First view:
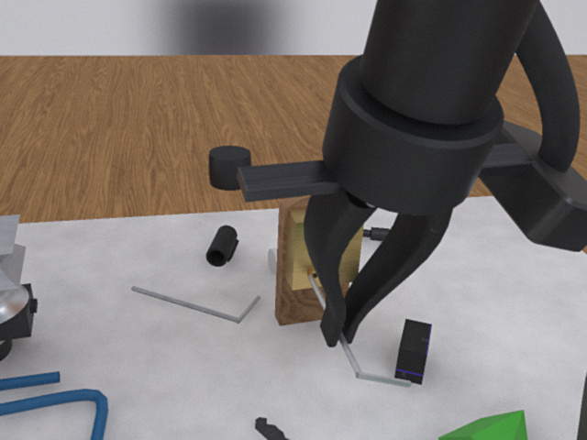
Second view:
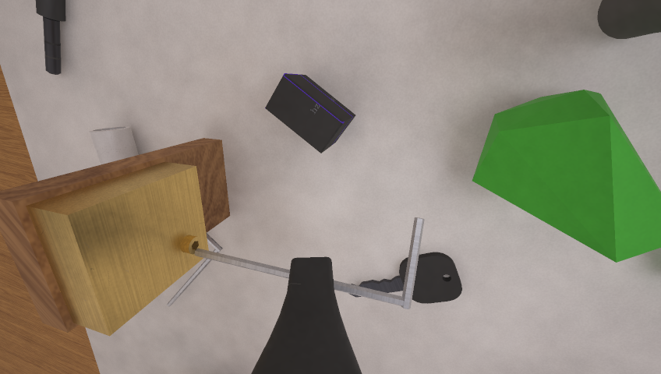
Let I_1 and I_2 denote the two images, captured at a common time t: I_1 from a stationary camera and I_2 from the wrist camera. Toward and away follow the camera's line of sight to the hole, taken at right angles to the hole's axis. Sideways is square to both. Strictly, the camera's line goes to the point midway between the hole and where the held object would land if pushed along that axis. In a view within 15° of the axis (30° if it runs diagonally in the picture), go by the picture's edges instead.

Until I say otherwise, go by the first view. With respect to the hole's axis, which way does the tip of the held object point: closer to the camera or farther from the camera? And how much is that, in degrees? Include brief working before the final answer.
Tip at (310, 276)
50 mm back along its center line: (338, 331)
If it were straight, that would be at (341, 328)
The difference has a component of 0.8 px farther from the camera
At about 1.46 px/mm, that's 0.8 / 1.46 = 0.5 mm
Its rear end leans asin(0.5 / 50) = 1° that way, so its tip points closer to the camera
=> 1° closer
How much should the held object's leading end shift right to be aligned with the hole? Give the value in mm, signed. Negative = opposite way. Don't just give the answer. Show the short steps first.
Tip at (310, 276), hole at (314, 275)
Gap along the axis ≈ 0.2 mm
Pushed straight in, it lands at (310, 276)
Its miss has a component of 4.4 px left
Scale that way ≈ 1.73 px/mm
Offset = 4.4 / 1.73 = 2.5 mm
=> 2.5
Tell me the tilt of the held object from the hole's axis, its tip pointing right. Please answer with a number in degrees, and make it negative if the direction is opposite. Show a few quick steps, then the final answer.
Tip at (310, 276)
50 mm back along its center line: (338, 331)
If it were straight, that would be at (341, 328)
The difference has a component of 4.4 px left
At about 1.98 px/mm, that's 4.4 / 1.98 = 2.2 mm
Its rear end leans asin(2.2 / 50) = 3° that way, so its tip points right
=> 3
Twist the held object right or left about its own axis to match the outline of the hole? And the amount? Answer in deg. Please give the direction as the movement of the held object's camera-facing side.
Hard to tell from this view: somewhere between 36° left and 6° right. I'd look again from closer, or from another side.
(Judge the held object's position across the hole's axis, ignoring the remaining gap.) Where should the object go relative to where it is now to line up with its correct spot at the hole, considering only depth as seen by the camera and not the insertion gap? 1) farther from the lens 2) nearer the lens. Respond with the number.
1
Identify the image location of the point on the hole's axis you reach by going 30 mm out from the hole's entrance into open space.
(333, 305)
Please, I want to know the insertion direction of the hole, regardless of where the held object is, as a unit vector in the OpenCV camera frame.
[-0.29, -0.45, 0.84]
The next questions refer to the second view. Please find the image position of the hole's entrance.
(195, 245)
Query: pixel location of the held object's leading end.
(196, 252)
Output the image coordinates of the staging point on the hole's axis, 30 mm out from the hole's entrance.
(263, 260)
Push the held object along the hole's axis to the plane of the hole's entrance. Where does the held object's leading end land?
(196, 251)
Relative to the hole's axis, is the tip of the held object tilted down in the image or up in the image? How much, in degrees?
0°
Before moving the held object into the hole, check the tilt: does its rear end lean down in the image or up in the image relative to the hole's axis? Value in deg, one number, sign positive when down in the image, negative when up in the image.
0
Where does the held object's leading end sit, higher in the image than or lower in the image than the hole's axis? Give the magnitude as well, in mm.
2.3 mm lower
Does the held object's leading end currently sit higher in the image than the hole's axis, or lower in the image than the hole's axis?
lower
